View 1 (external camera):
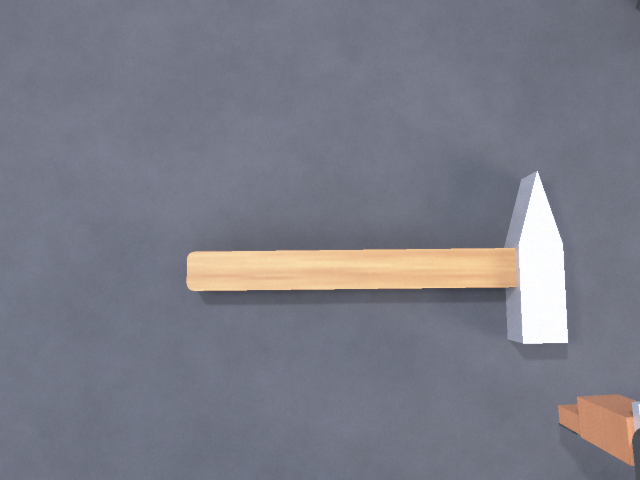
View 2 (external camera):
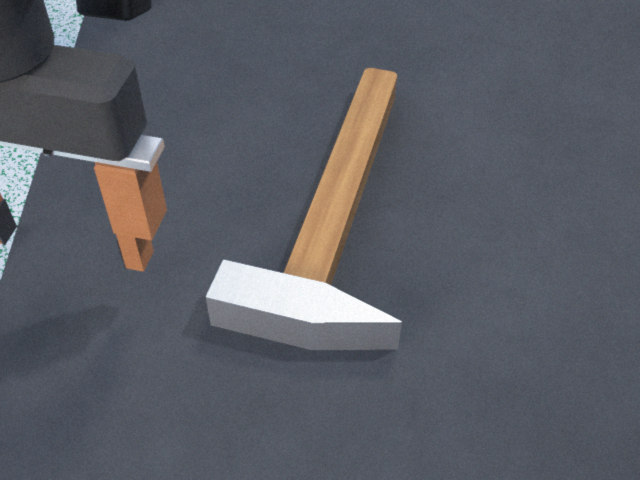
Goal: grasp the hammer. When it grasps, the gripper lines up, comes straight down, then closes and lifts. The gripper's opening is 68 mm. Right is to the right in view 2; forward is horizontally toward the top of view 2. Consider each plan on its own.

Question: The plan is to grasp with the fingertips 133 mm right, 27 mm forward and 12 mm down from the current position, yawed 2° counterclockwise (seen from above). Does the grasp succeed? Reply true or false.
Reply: false

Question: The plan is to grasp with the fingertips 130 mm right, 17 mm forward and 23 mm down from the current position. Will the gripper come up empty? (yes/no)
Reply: no

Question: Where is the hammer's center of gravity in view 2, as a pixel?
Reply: (296, 291)

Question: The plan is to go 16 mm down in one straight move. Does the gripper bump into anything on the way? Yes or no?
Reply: No

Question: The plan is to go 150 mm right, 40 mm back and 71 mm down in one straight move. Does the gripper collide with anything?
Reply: Yes

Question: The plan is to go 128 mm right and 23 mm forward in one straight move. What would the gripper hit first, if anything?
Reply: Nothing

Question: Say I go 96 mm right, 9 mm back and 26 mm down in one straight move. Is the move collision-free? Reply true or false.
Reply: false

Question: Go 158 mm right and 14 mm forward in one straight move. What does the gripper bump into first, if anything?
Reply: Nothing
